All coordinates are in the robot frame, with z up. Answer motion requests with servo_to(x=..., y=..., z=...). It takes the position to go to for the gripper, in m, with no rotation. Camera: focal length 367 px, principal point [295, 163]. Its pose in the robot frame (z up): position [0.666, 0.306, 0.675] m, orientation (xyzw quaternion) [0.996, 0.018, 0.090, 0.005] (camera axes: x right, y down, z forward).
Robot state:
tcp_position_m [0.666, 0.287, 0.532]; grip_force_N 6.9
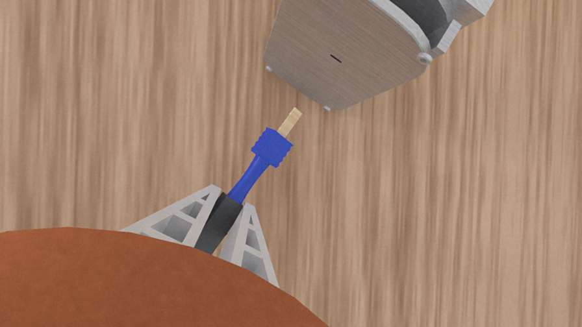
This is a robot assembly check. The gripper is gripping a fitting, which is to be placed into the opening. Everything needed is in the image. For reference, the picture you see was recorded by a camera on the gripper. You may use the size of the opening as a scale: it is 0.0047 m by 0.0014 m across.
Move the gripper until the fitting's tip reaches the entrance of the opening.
servo_to(x=0.678, y=0.306, z=0.542)
